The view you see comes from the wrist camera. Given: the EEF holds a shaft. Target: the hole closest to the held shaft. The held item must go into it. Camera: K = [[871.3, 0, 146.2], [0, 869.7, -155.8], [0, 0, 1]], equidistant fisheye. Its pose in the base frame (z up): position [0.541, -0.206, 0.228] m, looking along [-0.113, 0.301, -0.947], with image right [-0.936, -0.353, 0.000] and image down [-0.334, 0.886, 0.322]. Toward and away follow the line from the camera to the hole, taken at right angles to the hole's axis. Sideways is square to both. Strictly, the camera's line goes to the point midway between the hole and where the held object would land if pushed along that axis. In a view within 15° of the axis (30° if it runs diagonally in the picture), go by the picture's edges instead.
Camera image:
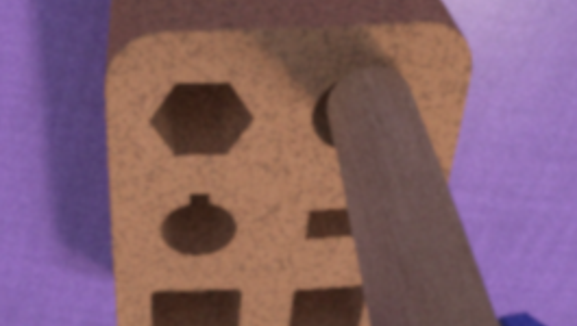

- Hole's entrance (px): x=358, y=113
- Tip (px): x=370, y=104
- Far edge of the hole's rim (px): x=371, y=146
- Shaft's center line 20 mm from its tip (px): x=390, y=174
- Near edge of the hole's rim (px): x=345, y=78
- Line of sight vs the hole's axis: 39°
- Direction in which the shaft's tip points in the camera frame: [0.08, -0.23, 0.97]
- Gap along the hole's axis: 2.2 mm
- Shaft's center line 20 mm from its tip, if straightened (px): x=399, y=183
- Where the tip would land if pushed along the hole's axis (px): x=367, y=96

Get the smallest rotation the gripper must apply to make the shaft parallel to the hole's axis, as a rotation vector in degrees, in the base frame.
[-3, -6, 0]

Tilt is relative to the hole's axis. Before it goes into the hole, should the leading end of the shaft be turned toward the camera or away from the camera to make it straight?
toward

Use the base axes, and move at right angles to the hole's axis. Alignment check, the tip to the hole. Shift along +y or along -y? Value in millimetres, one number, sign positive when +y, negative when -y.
+3.6

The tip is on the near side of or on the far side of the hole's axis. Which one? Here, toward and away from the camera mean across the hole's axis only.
Near side

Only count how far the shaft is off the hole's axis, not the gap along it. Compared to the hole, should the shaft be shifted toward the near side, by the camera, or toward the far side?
Toward the far side, 2.8 mm.

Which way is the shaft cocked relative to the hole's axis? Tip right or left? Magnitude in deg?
2° right

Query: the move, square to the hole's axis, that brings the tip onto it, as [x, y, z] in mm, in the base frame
[-0.3, 3.6, 0.0]
